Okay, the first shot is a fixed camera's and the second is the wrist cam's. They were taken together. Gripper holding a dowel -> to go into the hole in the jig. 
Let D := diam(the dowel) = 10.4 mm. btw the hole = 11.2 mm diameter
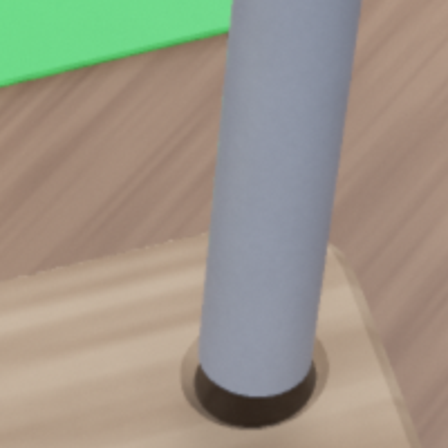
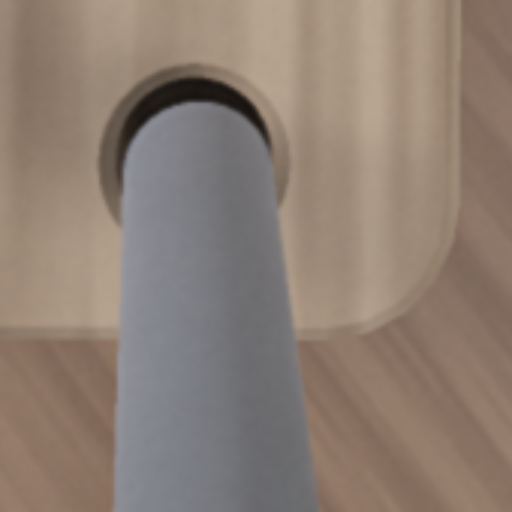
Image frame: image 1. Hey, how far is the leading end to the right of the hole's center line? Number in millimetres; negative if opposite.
0

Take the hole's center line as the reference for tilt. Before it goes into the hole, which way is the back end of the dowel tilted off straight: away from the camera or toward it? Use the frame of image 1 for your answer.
The back end is tilted 3° away from the camera.

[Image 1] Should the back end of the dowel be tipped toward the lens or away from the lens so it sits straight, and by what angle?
Toward the lens, 3°

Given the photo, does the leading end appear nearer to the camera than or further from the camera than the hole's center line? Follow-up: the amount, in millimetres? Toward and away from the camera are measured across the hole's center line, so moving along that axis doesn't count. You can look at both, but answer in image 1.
0 mm

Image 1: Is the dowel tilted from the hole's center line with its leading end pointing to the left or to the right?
left
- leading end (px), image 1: (254, 353)
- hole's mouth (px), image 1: (254, 370)
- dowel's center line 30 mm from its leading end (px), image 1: (284, 105)
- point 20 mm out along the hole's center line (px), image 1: (238, 222)
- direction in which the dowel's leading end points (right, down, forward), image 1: [-0.13, 0.76, 0.64]
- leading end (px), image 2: (197, 175)
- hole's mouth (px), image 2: (194, 163)
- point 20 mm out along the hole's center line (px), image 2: (195, 257)
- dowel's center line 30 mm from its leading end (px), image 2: (211, 426)
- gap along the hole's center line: 2 mm
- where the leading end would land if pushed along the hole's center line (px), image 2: (197, 166)
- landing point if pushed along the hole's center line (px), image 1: (256, 367)
